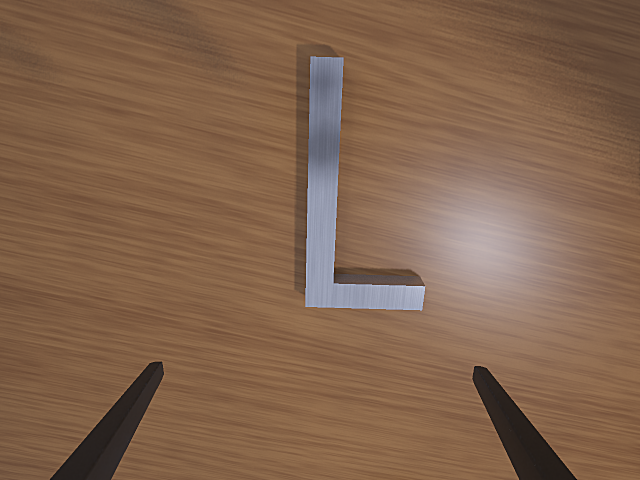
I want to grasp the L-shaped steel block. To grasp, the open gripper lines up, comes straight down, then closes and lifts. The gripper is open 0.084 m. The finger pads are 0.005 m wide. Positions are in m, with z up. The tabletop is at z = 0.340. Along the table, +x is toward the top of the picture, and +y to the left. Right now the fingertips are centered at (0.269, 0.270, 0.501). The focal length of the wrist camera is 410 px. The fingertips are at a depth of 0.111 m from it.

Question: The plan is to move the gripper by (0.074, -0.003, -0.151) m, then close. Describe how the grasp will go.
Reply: It swings in the fingers, since they grip too far from its center of mass.
